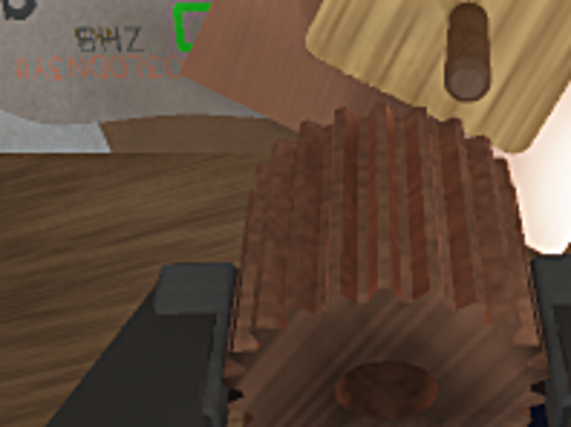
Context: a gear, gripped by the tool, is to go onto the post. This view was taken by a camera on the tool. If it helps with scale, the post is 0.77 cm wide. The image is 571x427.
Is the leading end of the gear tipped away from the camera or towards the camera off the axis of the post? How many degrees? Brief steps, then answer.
If it were straight, the gear would be seen about 30° from end-on
It's seen about 48° from end-on
Its tail end leans 48 - 30 = 18° away from the camera, so its leading end points towards the camera
Answer: Towards, 18°
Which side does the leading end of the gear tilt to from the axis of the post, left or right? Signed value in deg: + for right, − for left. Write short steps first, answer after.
Leading end at (382, 202)
20 mm back along its center line: (386, 362)
If it were straight, that would be at (361, 312)
The difference has a component of 28.5 px right
At about 10.67 px/mm, that's 28.5 / 10.67 = 2.7 mm
Its tail end leans asin(2.7 / 20) = 8° that way, so its leading end points left
Answer: -8
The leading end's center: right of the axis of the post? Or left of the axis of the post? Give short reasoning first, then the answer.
Leading end at (382, 202), post at (467, 83)
Gap along the axis ≈ 41.3 mm
Pushed straight on, it lands at (408, 70)
Its miss has a component of 60.2 px left
Scale that way ≈ 6.34 px/mm
Offset = 60.2 / 6.34 = 9.5 mm
Answer: Left
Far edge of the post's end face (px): (465, 98)
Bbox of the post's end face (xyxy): [451, 68, 483, 98]
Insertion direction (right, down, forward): [0.10, -0.30, 0.95]
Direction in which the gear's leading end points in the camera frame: [-0.02, -0.58, 0.81]
